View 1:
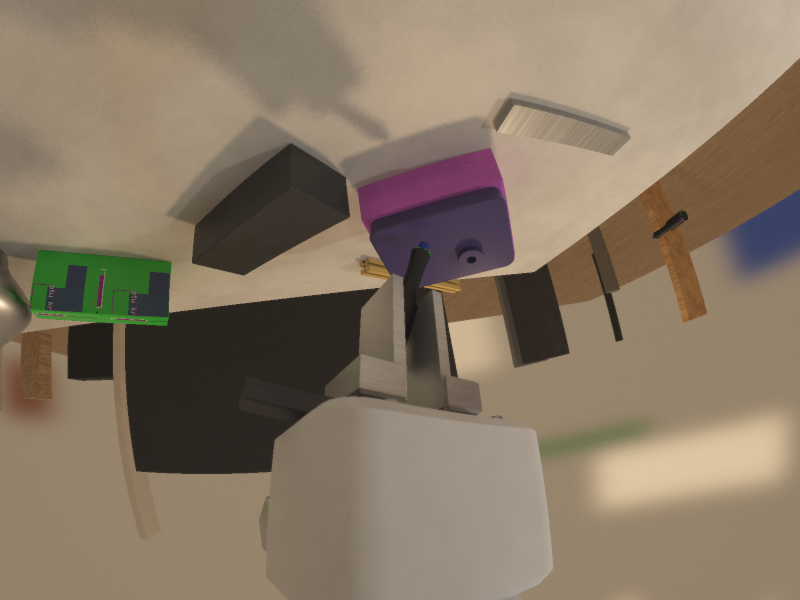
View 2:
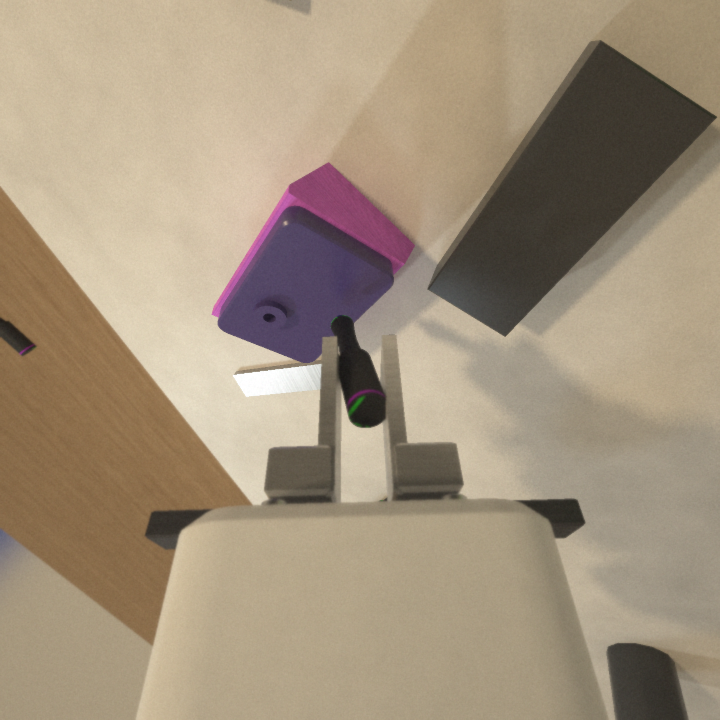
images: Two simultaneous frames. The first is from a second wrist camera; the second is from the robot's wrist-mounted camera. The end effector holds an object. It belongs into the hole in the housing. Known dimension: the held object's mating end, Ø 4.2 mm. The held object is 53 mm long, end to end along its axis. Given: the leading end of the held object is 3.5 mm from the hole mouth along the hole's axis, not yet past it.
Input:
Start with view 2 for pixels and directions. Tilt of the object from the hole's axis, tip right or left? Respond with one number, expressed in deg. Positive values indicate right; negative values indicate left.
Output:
-6
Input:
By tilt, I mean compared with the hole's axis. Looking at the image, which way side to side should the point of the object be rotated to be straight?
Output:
Right
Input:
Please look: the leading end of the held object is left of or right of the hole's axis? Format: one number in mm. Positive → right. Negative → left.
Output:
25.9
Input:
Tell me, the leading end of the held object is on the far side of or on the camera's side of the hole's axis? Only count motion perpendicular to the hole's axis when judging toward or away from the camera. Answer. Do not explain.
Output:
camera's side
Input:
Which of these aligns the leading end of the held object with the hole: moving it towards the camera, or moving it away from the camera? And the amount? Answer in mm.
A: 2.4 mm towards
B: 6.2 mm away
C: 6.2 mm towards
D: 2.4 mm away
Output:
B
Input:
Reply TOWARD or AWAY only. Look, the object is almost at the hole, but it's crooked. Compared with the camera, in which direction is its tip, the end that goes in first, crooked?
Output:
AWAY
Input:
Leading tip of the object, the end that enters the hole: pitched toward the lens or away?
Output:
Away
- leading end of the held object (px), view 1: [423, 244]
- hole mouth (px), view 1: [471, 259]
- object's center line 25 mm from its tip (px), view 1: [407, 294]
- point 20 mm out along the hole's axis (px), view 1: [478, 293]
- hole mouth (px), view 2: [269, 318]
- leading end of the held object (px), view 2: [340, 319]
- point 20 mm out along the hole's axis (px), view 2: [263, 360]
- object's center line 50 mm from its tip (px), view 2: [366, 405]
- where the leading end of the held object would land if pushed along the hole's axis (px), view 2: [340, 312]
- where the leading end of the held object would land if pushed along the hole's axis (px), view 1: [423, 239]
